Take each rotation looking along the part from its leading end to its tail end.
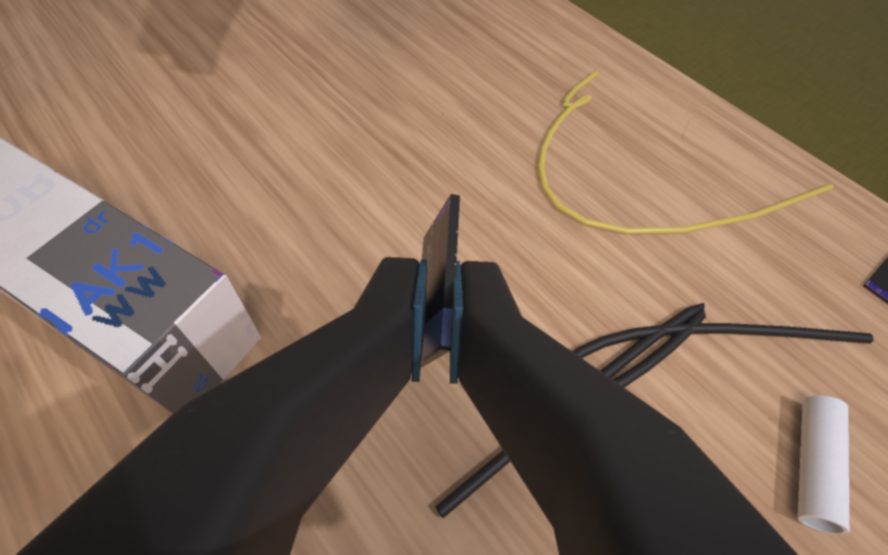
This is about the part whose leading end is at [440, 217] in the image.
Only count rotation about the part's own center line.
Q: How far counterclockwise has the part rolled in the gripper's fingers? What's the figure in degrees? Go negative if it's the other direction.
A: 14

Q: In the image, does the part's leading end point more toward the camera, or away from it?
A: Away
